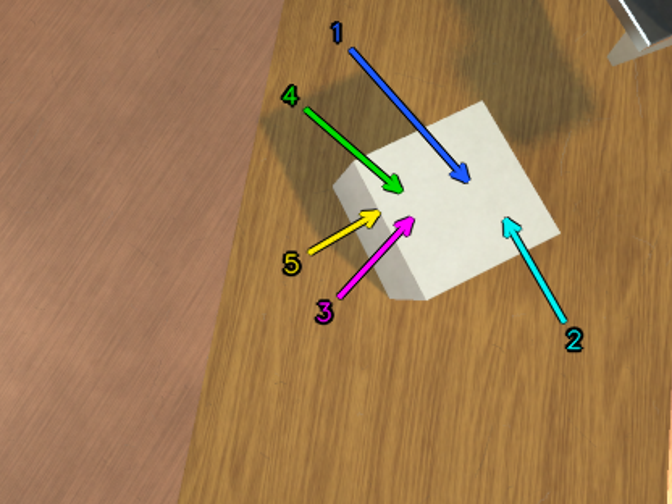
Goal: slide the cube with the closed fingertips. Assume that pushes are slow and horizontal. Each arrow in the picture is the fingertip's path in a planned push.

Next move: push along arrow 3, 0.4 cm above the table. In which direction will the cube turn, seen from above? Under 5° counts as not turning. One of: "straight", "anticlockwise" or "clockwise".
straight
